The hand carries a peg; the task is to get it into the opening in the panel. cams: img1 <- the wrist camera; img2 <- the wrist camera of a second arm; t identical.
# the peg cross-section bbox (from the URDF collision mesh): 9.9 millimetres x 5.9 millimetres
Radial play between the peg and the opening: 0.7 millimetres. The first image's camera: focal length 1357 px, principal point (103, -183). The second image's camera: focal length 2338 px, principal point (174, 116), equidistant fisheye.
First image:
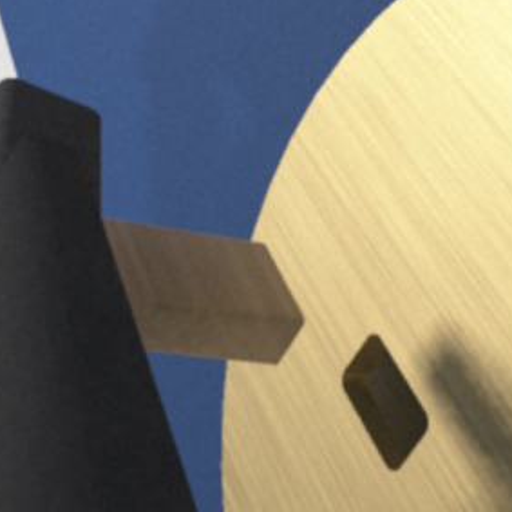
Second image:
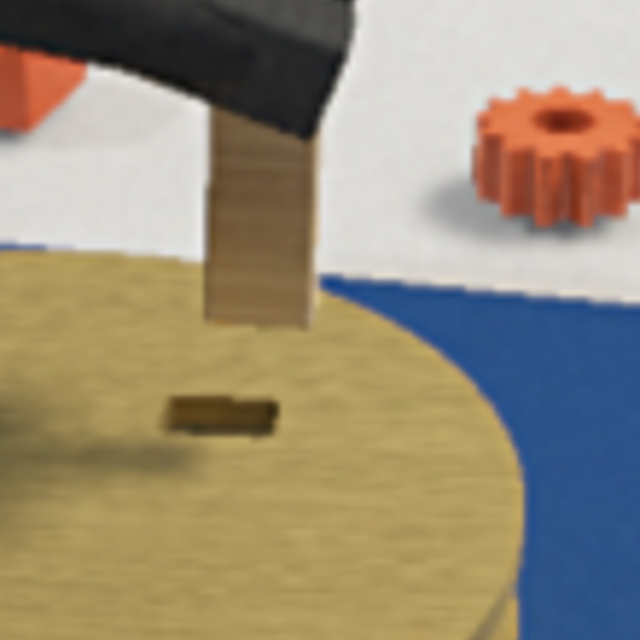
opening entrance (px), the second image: (219, 416)
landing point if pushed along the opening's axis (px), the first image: (390, 318)
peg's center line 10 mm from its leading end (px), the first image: (180, 290)
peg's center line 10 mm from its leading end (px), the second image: (262, 213)
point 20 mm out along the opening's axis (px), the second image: (215, 231)
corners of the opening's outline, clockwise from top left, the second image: (166, 393), (281, 399), (274, 439), (156, 433)
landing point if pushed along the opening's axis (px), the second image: (261, 451)

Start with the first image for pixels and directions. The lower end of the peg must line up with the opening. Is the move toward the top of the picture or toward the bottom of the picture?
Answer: down

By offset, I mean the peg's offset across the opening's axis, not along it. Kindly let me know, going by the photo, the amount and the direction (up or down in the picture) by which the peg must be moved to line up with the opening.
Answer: Down, 7 mm
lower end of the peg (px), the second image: (260, 313)
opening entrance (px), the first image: (383, 400)
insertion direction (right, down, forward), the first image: [0.84, 0.27, 0.47]
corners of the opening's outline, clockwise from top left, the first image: (374, 327), (433, 423), (392, 478), (337, 379)
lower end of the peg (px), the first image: (271, 302)
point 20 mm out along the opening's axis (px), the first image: (215, 385)

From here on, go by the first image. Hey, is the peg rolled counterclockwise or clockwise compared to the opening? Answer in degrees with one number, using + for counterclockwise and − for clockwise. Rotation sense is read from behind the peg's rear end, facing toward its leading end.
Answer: 0

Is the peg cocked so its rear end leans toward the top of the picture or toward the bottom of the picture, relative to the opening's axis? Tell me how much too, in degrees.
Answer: 0°

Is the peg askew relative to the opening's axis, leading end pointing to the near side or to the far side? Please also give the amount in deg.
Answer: 2° to the near side

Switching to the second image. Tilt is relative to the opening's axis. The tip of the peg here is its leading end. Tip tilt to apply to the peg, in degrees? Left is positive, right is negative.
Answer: -2°

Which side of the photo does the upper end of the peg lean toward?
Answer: The right.
